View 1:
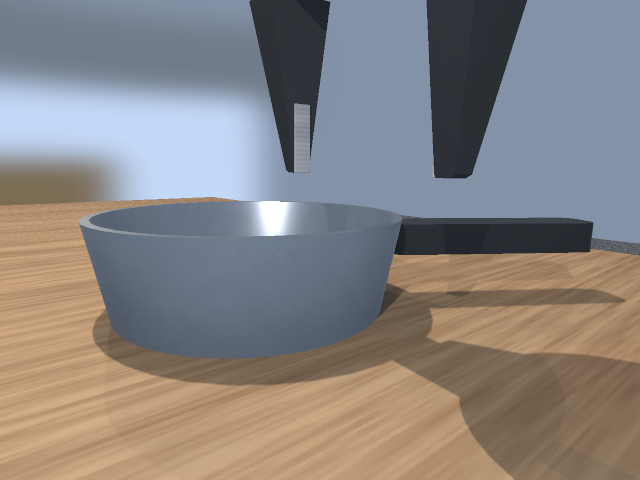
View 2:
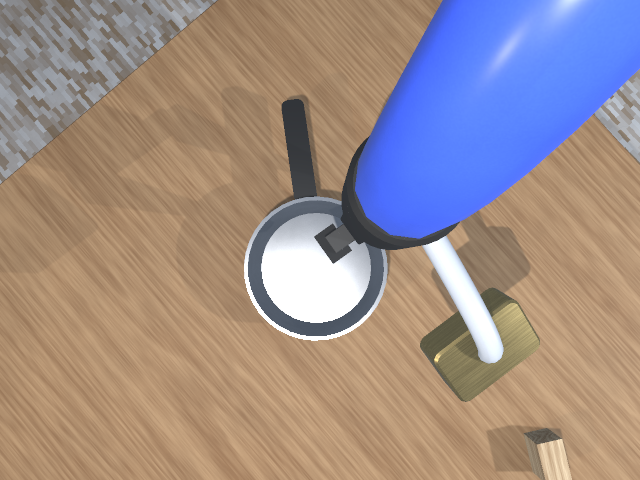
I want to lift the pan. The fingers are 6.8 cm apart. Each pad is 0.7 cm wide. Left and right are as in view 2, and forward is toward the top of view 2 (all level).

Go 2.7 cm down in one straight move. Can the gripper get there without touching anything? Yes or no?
Yes
